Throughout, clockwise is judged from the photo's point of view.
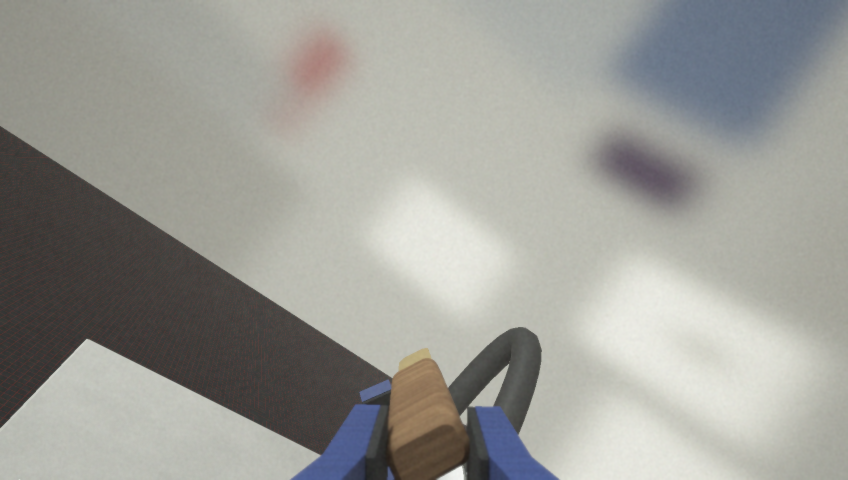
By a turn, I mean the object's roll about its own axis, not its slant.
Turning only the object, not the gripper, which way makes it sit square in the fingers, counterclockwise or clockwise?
clockwise
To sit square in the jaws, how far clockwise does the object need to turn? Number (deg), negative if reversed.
+27
